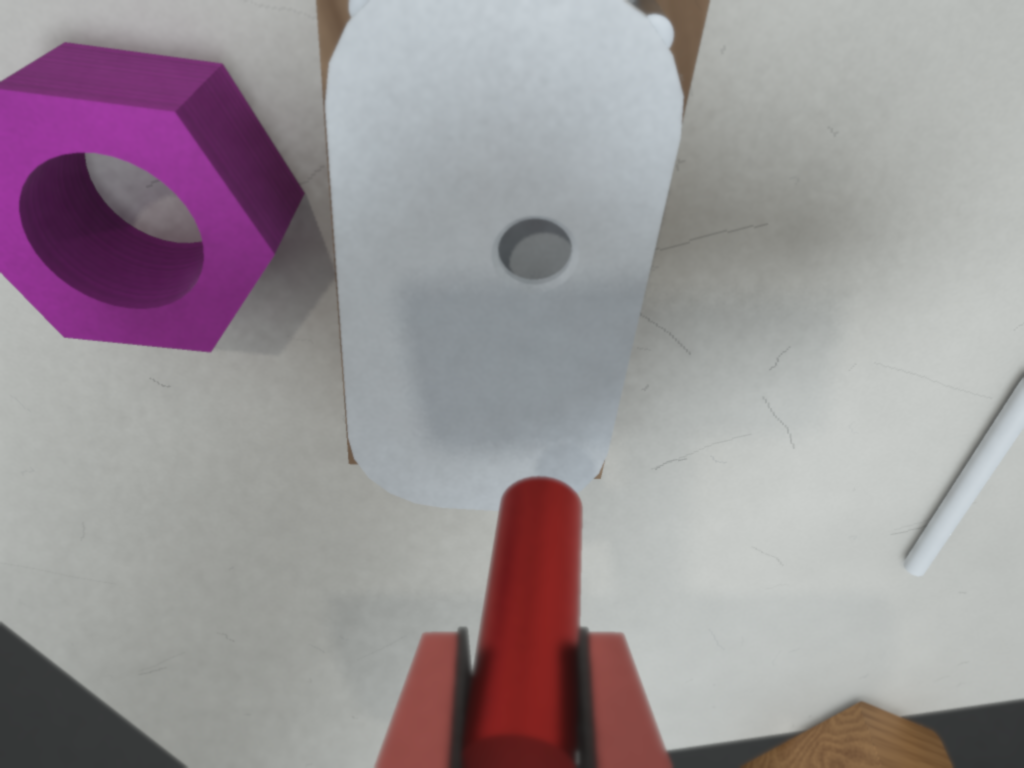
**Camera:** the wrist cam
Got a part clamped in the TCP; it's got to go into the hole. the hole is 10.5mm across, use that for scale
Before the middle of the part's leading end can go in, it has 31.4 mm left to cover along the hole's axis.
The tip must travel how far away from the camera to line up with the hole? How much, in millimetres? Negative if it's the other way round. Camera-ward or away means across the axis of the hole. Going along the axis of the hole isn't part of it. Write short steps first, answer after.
Tip at (541, 508), hole at (535, 255)
Gap along the axis ≈ 31.4 mm
Pushed straight in, it lands at (535, 351)
Its miss has a component of 96.1 px farther from the camera
Scale that way ≈ 5.73 px/mm
Offset = 96.1 / 5.73 = 16.8 mm
So: -16.8

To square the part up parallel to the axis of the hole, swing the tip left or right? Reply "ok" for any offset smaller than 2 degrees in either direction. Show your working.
Tip at (541, 508)
30 mm back along its center line: (519, 740)
If it were straight, that would be at (550, 764)
The difference has a component of 29.0 px left
At about 11.33 px/mm, that's 29.0 / 11.33 = 2.6 mm
Its rear end leans asin(2.6 / 30) = 5° that way, so its tip points right
So: left

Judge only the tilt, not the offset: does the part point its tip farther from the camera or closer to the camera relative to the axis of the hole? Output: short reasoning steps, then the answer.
If it were straight, the part would be seen about 49° from end-on
It's seen about 41° from end-on
Its rear end leans 49 - 41 = 8° closer to the camera, so its tip points farther from the camera
So: farther
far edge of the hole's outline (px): (536, 287)
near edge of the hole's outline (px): (533, 221)
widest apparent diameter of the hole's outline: 75 px
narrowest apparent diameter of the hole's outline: 66 px
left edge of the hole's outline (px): (497, 257)
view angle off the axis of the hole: 30 degrees
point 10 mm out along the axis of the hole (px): (536, 294)
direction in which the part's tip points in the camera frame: [0.08, -0.52, 0.85]
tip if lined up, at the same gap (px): (541, 403)
